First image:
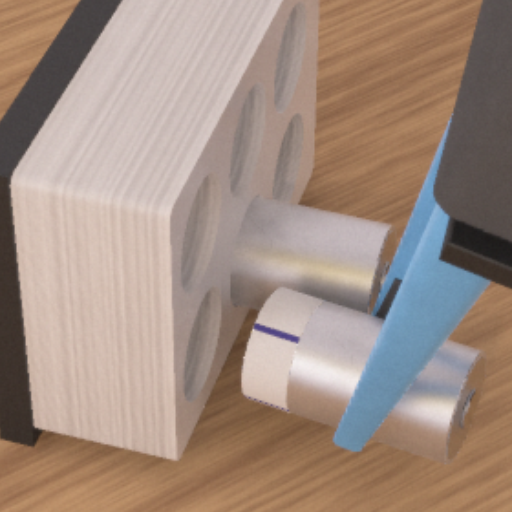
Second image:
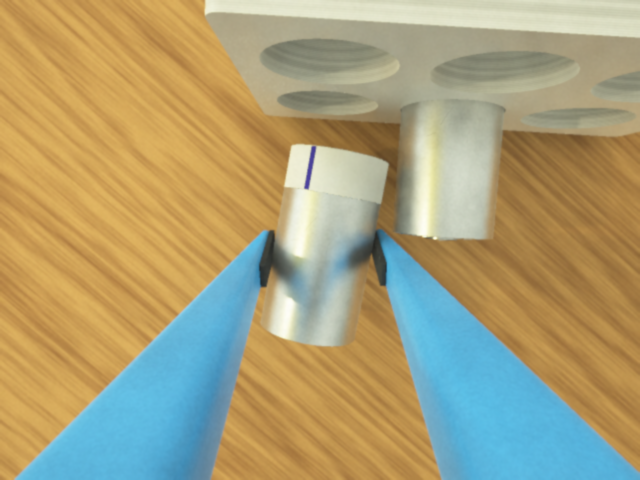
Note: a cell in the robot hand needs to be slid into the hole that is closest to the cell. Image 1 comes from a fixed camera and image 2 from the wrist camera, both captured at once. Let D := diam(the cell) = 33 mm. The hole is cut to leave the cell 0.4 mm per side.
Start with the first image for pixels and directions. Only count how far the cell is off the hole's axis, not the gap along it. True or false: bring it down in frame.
True
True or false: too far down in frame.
False
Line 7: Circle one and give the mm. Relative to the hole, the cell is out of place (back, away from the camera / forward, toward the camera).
Back, away from the camera, 3.2 mm
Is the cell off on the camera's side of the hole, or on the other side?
the other side
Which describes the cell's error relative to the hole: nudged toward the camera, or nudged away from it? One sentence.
It's nudged away from the camera.
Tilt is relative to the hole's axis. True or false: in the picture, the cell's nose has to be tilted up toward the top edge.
False
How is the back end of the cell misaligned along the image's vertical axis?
Tilted down
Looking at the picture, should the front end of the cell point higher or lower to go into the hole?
lower
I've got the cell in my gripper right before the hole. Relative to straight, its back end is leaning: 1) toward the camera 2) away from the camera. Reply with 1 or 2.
1
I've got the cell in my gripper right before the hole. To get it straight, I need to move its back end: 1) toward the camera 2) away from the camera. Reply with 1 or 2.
2
